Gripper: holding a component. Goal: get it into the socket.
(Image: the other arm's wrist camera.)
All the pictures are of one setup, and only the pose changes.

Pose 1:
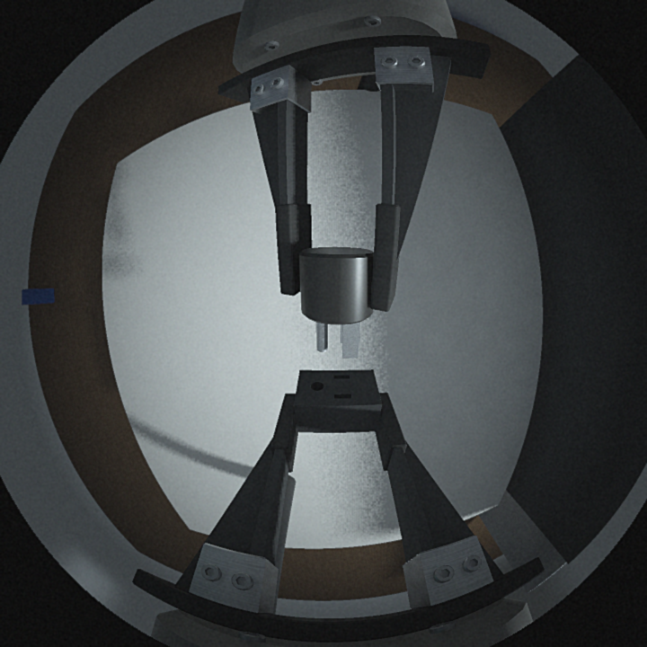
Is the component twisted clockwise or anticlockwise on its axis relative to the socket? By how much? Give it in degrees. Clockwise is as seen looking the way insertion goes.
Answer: Anticlockwise, 2°

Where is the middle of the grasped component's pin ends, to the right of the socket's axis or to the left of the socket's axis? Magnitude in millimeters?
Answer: Right, 2.2 mm
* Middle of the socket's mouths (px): [330, 386]
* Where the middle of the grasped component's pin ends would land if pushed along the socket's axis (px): [335, 378]
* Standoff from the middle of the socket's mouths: 15.9 mm

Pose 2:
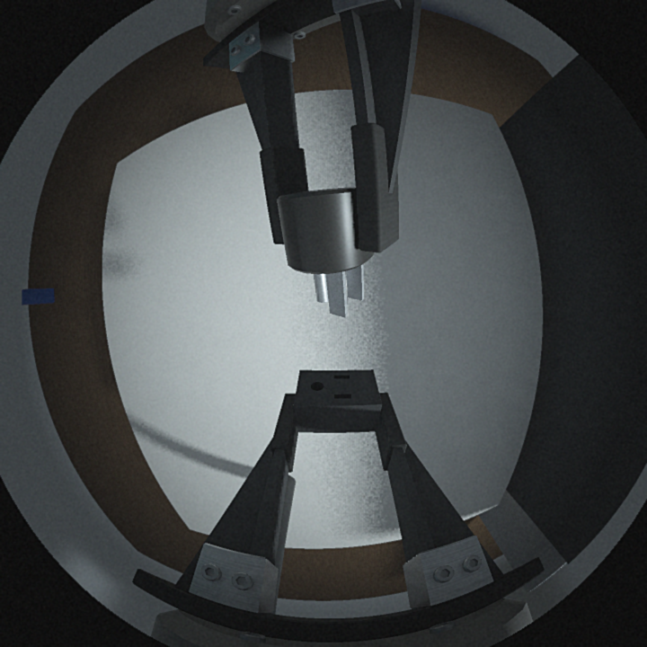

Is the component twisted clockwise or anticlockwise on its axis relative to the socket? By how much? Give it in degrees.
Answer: Clockwise, 34°

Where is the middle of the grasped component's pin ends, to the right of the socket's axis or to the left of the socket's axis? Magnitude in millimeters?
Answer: Right, 1.8 mm
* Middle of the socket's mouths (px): [330, 386]
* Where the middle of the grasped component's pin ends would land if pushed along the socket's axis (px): [334, 380]
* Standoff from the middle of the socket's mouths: 37.3 mm

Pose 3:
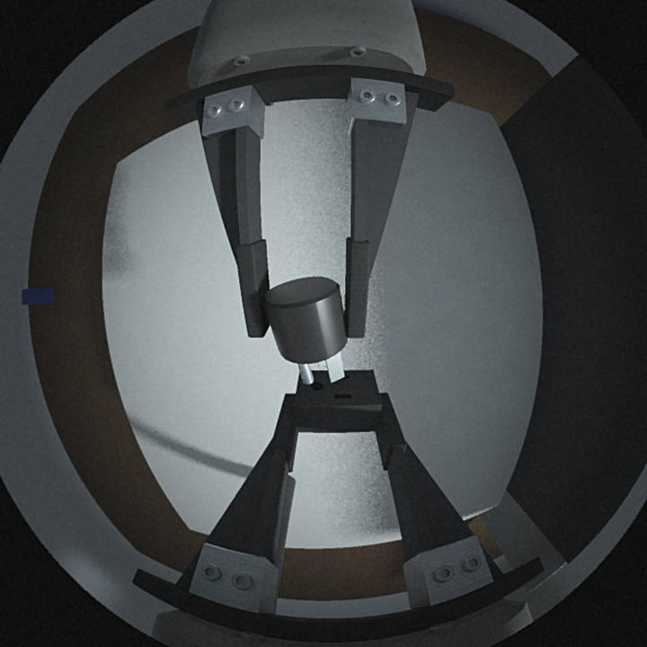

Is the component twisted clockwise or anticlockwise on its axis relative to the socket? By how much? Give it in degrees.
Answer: Anticlockwise, 26°

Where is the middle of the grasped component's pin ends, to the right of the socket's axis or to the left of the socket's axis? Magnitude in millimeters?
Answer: Left, 4.3 mm
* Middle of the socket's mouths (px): [330, 386]
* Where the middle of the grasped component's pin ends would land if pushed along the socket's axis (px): [320, 382]
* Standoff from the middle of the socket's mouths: 3.5 mm

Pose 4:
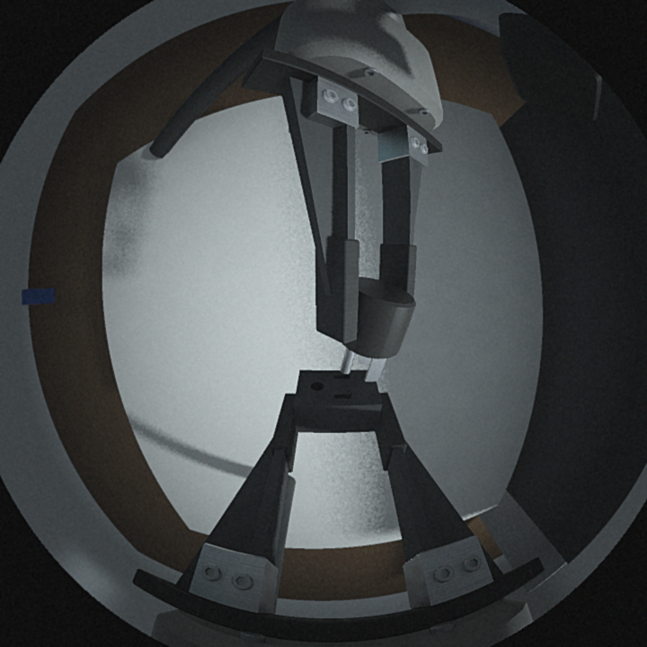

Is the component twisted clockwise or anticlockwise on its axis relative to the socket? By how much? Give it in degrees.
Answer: Anticlockwise, 9°

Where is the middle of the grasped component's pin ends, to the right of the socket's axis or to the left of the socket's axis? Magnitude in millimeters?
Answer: Right, 11.6 mm
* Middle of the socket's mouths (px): [330, 386]
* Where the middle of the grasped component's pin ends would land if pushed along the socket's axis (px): [356, 374]
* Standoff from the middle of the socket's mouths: 1.7 mm

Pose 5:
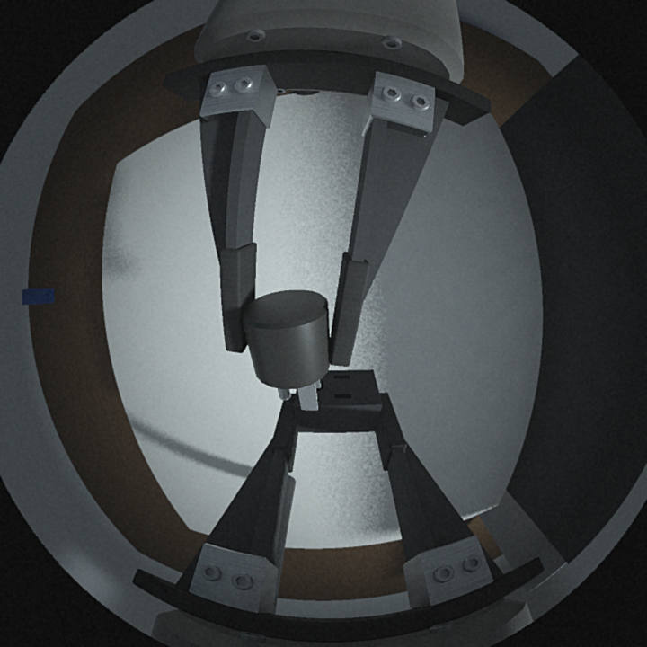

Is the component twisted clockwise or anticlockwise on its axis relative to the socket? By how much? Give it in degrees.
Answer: Clockwise, 2°

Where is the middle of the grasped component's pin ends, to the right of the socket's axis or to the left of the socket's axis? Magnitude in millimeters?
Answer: Left, 13.7 mm
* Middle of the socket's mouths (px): [330, 386]
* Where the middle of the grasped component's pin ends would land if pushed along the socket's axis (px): [299, 399]
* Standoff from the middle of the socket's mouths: 1.4 mm

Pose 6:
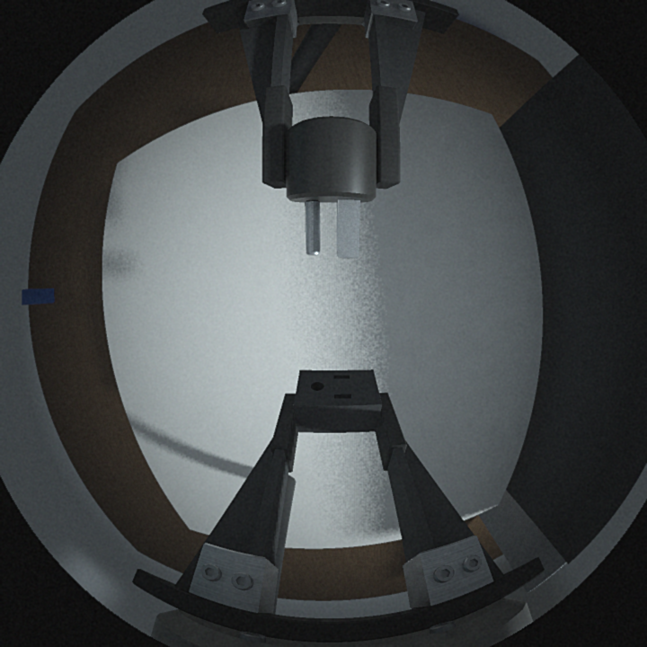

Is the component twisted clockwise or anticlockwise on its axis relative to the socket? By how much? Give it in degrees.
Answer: 0°

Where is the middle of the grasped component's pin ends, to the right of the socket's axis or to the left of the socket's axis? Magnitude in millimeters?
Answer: 0.0 mm
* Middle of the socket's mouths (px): [330, 386]
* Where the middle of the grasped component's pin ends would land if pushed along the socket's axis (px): [330, 386]
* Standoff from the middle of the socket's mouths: 56.5 mm

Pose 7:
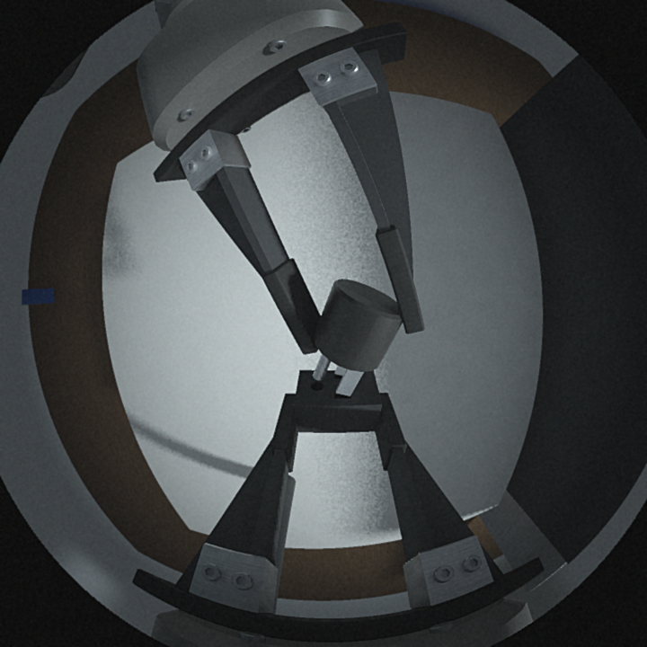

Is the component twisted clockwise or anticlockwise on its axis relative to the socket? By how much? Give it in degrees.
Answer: Anticlockwise, 1°

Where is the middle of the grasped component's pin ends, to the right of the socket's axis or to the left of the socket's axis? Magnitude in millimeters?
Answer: 0.0 mm
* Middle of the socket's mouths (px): [330, 386]
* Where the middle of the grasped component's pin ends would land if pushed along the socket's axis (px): [330, 387]
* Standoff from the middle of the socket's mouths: 3.5 mm

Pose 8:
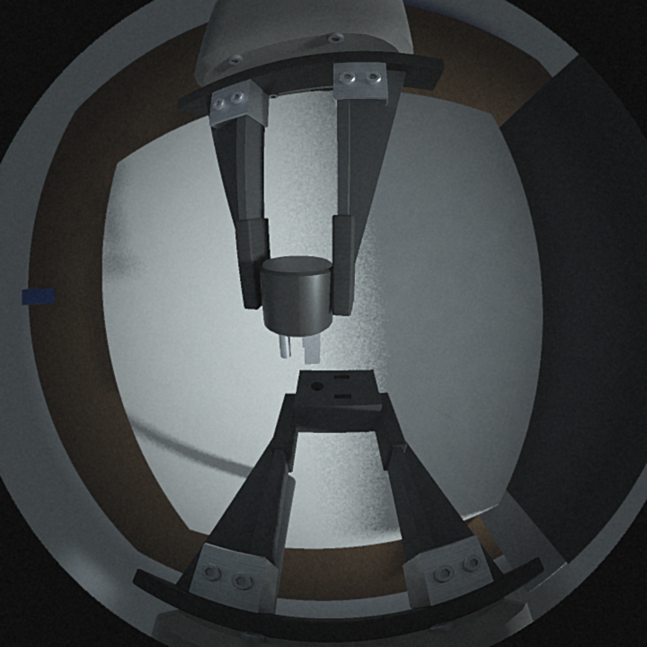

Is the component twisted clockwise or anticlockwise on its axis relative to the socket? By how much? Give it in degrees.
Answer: Anticlockwise, 10°

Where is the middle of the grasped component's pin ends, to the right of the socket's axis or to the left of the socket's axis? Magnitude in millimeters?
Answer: Left, 13.3 mm
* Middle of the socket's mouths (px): [330, 386]
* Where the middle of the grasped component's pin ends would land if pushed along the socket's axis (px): [300, 375]
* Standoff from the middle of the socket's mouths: 11.4 mm
